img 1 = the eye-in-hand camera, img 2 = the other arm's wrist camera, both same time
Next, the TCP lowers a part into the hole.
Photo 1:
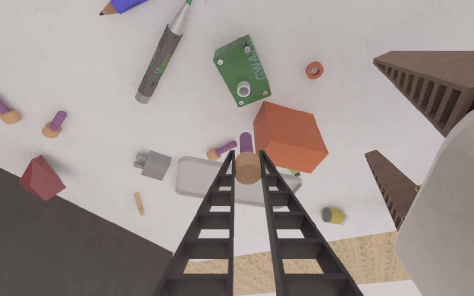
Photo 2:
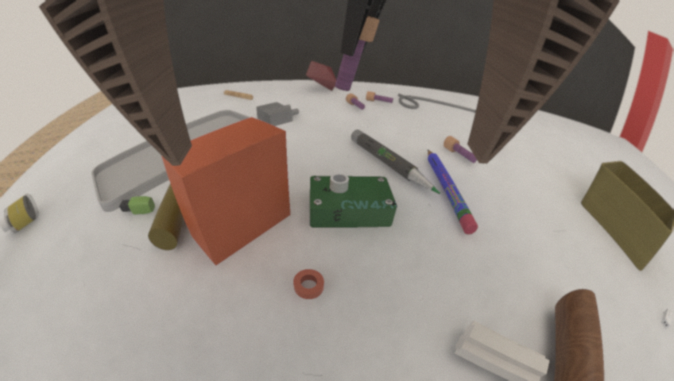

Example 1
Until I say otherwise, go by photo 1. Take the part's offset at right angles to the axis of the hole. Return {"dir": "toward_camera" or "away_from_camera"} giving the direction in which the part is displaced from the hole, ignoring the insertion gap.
{"dir": "away_from_camera"}
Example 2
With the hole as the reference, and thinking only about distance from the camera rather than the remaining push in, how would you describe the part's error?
Further from the camera than the target
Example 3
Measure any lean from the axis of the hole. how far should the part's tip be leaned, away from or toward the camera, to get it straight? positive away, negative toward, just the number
-12°
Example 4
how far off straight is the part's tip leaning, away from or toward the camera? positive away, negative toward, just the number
+12°
